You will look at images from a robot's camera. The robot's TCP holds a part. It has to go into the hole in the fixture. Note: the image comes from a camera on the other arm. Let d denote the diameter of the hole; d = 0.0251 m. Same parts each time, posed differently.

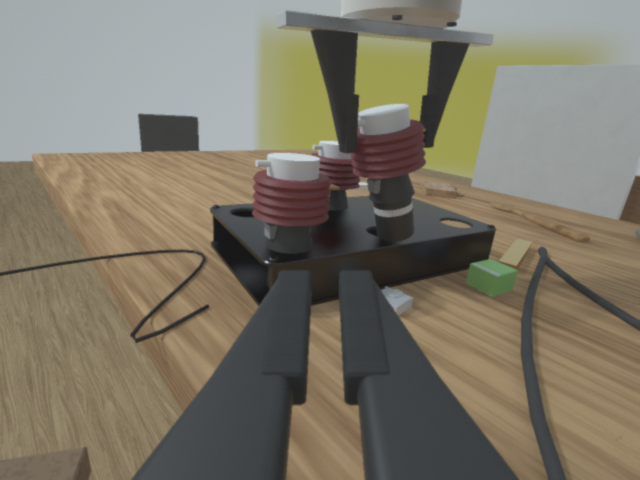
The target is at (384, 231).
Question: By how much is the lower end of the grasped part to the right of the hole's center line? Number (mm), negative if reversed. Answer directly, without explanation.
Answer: 7
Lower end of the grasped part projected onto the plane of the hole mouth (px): (394, 238)
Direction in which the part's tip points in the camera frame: [0.18, 0.87, 0.46]

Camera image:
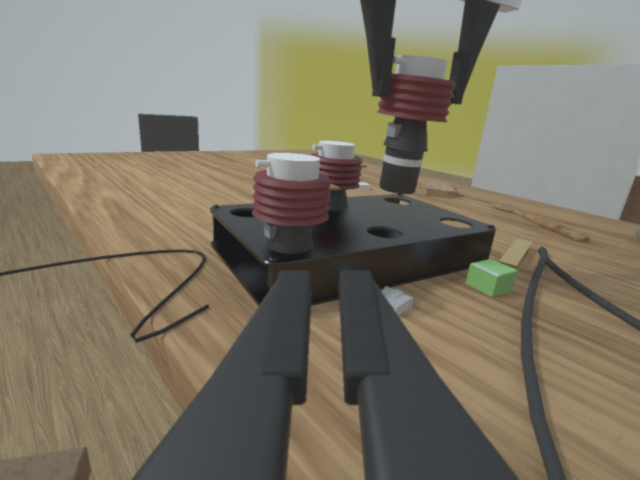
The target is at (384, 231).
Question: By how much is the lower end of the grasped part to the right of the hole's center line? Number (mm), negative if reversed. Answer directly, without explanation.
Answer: 4
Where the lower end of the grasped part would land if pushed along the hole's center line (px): (390, 232)
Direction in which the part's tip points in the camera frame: [-0.12, 0.91, 0.39]

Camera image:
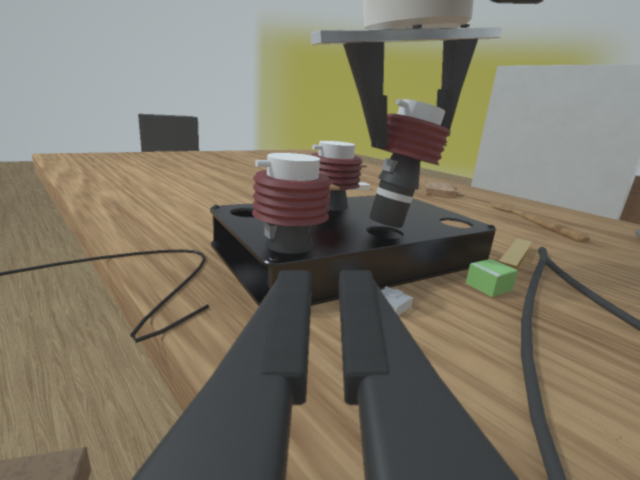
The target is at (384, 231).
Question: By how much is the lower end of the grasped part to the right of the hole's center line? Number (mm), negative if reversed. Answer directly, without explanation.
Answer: 0
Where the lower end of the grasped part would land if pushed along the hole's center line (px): (384, 230)
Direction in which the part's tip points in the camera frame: [-0.26, 0.93, 0.25]

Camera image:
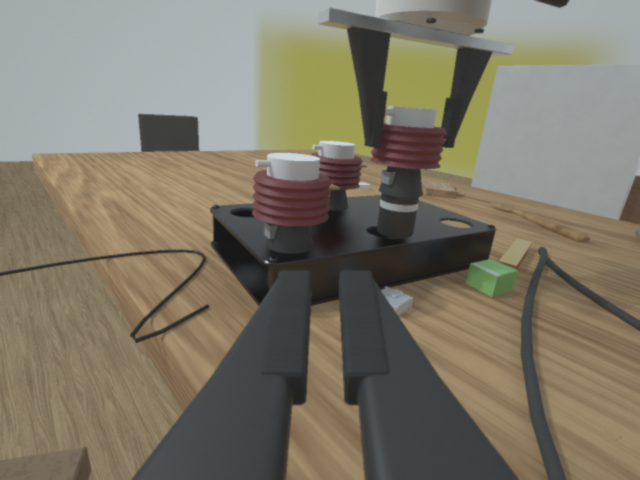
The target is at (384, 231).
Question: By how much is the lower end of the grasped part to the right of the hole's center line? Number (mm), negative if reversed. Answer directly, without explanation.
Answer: 7
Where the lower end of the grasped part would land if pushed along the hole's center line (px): (394, 236)
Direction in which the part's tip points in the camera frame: [-0.07, 0.93, 0.36]

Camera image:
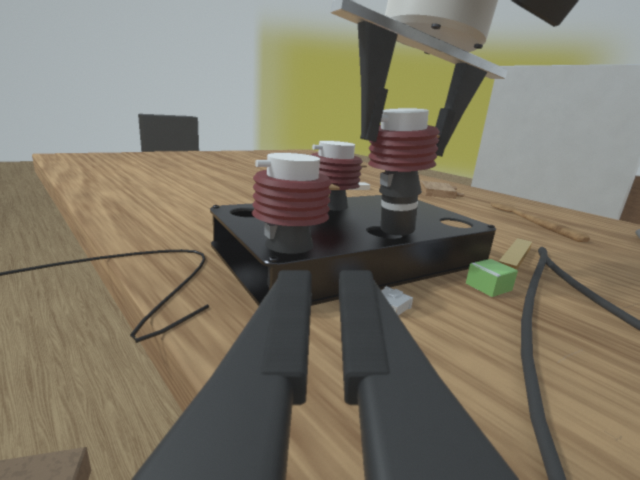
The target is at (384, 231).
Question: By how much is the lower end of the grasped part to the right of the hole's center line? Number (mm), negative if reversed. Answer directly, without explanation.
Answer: 9
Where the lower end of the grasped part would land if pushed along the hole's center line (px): (397, 231)
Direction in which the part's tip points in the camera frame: [0.03, 0.91, 0.41]

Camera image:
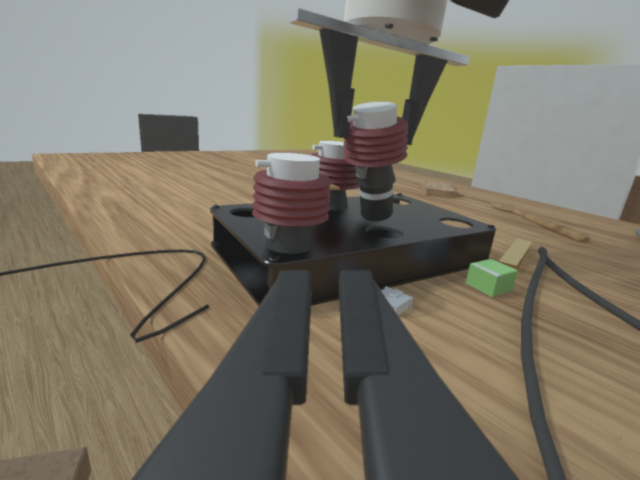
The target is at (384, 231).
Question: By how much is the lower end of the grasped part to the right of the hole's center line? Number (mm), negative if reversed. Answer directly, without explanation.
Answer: -8
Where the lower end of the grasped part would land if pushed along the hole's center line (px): (375, 219)
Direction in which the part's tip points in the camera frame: [0.09, 0.84, 0.53]

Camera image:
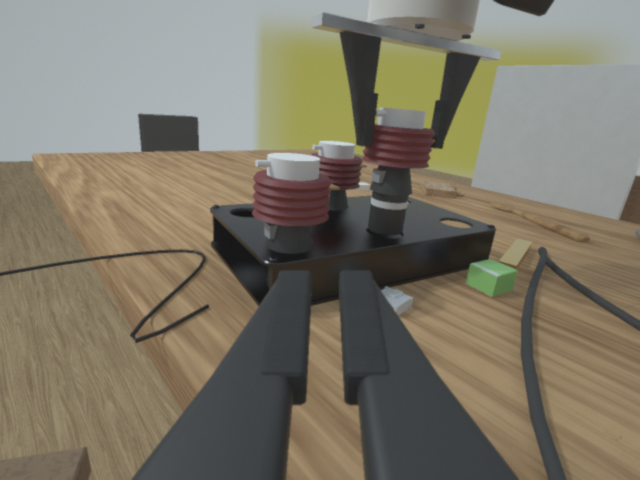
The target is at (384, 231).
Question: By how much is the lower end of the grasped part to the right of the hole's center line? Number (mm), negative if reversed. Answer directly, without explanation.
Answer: 0
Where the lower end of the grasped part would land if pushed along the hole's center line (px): (384, 231)
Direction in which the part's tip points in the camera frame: [-0.08, 0.93, 0.35]

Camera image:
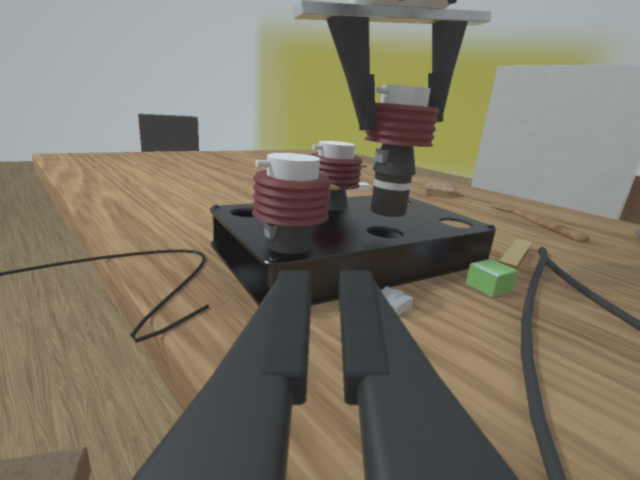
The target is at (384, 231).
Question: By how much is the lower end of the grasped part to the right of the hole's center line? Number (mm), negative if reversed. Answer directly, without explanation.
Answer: 0
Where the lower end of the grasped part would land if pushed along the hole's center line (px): (385, 232)
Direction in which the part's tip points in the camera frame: [-0.08, 0.93, 0.35]
